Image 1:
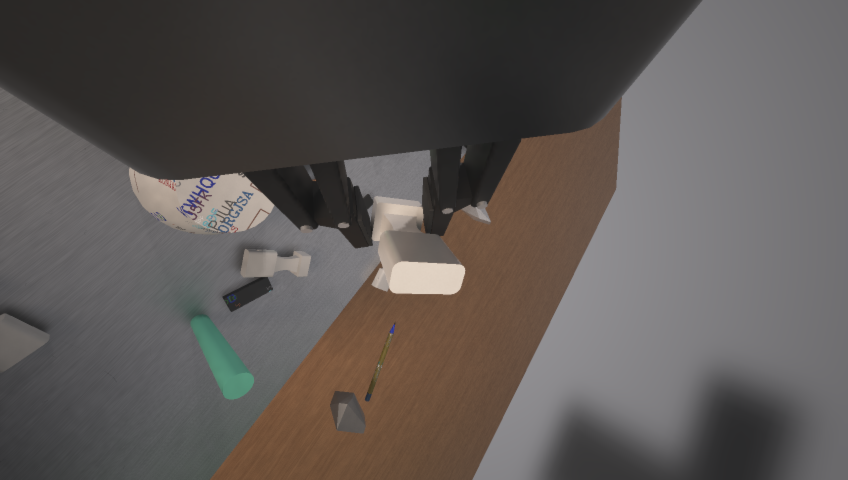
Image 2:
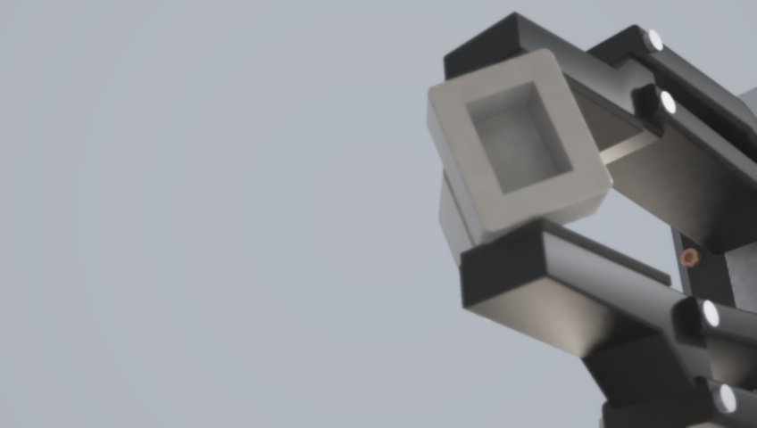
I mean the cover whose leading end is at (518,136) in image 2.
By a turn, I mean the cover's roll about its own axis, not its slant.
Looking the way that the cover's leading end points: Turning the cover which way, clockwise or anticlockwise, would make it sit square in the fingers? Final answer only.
anticlockwise
